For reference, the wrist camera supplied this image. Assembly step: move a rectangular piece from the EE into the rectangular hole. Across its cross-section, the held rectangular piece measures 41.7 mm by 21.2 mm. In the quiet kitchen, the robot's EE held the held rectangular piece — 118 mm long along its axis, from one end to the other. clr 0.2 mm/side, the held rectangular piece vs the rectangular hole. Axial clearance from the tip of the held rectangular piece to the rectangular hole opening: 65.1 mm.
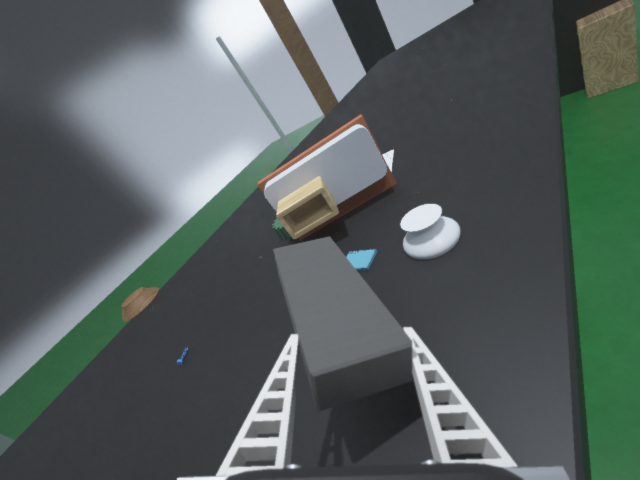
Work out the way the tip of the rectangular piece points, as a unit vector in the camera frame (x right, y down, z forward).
[-0.26, -0.38, 0.89]
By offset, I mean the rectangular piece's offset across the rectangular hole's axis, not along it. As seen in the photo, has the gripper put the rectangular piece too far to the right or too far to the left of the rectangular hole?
It has put it too far to the left.
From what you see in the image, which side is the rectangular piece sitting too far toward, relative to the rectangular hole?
The left
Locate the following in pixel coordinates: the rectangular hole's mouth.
[307, 214]
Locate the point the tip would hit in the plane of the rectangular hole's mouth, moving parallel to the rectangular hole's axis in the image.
[301, 217]
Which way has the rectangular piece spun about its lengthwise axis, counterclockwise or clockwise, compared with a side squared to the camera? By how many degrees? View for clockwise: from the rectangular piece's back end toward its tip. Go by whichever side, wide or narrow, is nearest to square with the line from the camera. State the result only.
clockwise, 15.4 degrees
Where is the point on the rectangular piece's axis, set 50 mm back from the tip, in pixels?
[321, 289]
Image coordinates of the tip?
[303, 255]
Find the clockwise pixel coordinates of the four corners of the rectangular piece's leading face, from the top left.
[274, 249], [327, 237], [330, 260], [279, 272]
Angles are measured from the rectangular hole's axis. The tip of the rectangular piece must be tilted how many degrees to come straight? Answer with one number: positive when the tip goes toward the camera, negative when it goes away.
+6.2°
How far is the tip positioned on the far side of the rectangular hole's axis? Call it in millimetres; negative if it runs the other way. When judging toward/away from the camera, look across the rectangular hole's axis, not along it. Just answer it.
3.1
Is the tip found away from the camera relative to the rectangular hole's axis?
yes
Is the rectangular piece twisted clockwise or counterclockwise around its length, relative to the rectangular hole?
clockwise
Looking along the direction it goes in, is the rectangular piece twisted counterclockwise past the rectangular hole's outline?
No.
